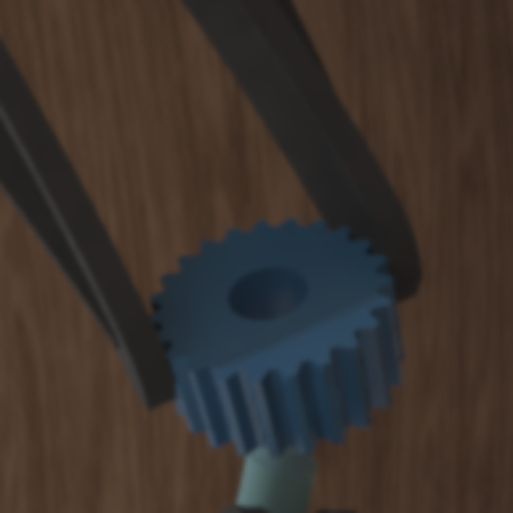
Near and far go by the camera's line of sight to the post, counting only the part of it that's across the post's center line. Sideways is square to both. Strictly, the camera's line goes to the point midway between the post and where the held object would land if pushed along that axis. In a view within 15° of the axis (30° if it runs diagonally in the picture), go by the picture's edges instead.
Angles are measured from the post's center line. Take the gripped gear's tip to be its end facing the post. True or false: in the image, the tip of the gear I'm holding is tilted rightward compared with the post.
True

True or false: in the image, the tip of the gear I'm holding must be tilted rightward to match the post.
False

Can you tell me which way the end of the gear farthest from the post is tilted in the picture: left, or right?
Left

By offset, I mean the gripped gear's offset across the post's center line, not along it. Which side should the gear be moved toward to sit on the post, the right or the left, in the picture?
right

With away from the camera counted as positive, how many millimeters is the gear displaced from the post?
-3.4 mm

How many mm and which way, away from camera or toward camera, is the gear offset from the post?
3.4 mm toward the camera.

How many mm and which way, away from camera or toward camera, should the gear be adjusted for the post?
3.4 mm away from the camera.

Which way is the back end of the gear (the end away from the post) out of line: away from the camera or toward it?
Toward it
